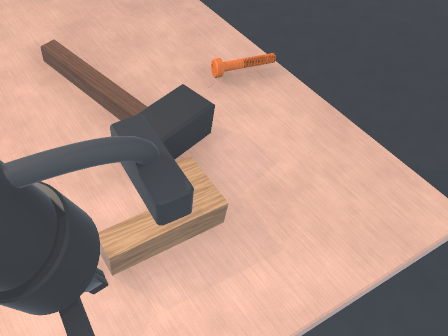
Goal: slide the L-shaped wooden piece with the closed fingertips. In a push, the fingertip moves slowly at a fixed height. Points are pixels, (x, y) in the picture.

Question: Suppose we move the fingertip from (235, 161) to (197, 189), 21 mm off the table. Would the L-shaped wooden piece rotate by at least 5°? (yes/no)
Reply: no
